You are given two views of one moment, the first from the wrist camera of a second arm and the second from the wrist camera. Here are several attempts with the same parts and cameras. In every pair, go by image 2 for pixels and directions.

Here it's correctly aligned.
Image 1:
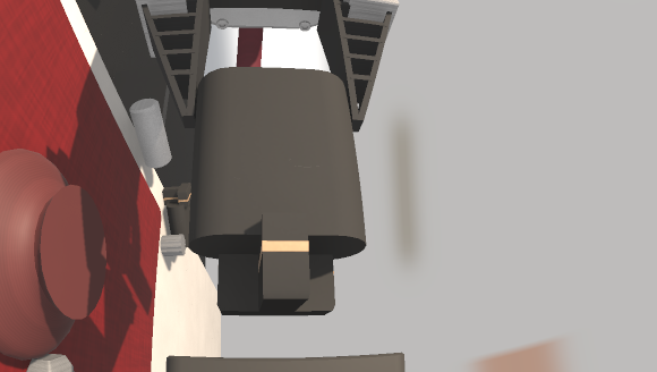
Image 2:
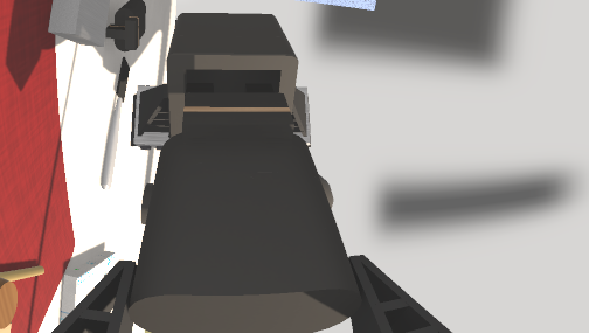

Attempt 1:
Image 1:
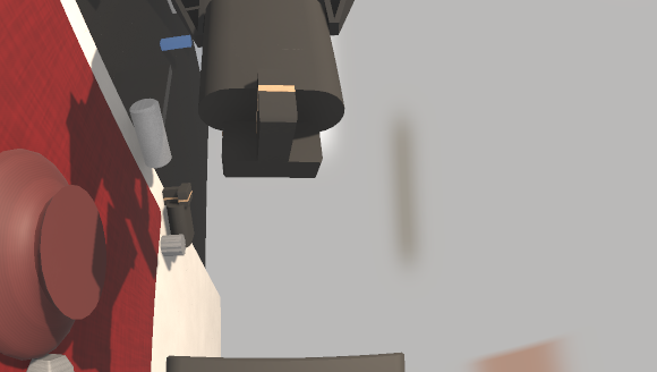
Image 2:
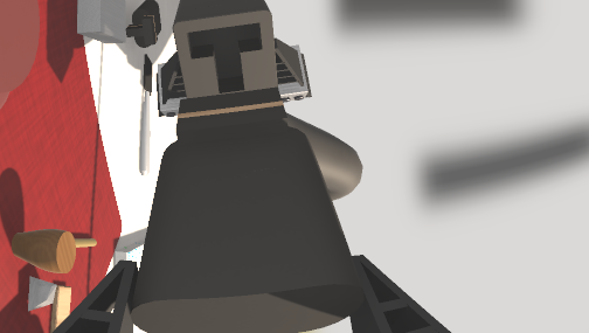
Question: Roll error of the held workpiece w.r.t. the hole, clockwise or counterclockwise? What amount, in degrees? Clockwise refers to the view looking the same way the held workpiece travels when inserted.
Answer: 0°
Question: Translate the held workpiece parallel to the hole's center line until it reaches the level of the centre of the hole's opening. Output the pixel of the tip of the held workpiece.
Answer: x=227, y=60
